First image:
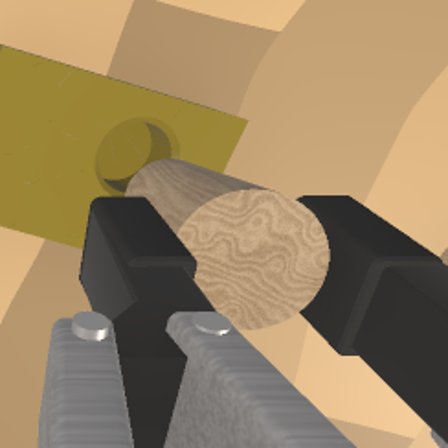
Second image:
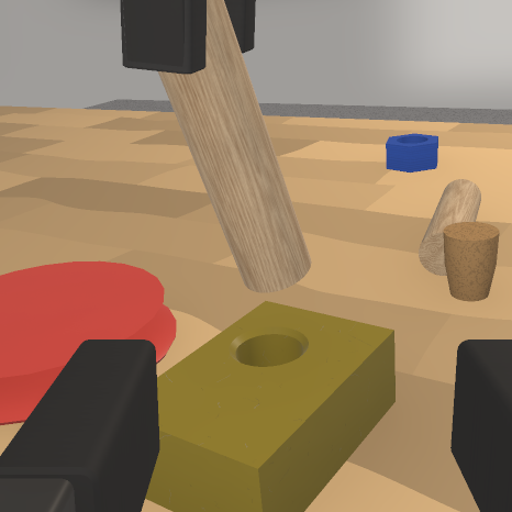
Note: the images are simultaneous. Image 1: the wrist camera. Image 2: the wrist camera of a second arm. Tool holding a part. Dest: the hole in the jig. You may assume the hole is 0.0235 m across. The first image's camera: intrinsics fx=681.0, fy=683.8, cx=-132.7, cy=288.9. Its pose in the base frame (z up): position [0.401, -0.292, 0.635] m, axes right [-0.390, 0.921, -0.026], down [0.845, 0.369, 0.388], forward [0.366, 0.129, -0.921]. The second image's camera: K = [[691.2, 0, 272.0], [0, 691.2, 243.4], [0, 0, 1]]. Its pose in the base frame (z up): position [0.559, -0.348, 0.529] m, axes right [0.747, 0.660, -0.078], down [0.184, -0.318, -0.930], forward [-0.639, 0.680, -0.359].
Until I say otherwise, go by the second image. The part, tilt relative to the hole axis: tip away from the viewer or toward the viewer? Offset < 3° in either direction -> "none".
away

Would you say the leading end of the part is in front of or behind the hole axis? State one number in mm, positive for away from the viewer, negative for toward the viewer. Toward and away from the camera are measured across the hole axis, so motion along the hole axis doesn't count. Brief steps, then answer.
The second image: tip at (277, 270), hole at (268, 345)
The first image: tip at (166, 199), hole at (137, 159)
Let g be the gap along the axis, d the offset away from the second image's camera, and s the offset to the right in the second image
s ≈ 5.0 mm
In the second image it looks 24.0 mm out along the axis: 0.87 g + 0.49 d - 0.01 s = 24.0
In the first image it looks 4.8 mm across the axis (down is positive): -0.77 d + 0.63 s = 4.8
Solving: g = 28.9 mm, d = -2.1 mm
Final answer: -2.1

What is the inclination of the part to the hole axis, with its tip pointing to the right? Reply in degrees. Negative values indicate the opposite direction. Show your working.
Tip at (277, 270)
50 mm back along its center line: (226, 134)
If it were straight, that would be at (264, 117)
The difference has a component of 38.8 px to the left
At about 3.39 px/mm, that's 38.8 / 3.39 = 11.4 mm
Its back end leans asin(11.4 / 50) = 13° that way, so its tip points to the right
Final answer: 13

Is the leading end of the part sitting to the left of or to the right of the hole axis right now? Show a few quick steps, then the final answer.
Tip at (277, 270), hole at (268, 345)
Gap along the axis ≈ 28.8 mm
Pushed straight in, it lands at (283, 347)
Its miss has a component of 14.5 px to the right
Scale that way ≈ 2.92 px/mm
Offset = 14.5 / 2.92 = 5.0 mm
Final answer: right
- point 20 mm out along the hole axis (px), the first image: (159, 173)
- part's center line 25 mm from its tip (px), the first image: (180, 209)
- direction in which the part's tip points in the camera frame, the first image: [0.27, -0.23, 0.93]
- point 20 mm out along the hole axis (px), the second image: (264, 293)
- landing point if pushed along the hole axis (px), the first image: (133, 175)
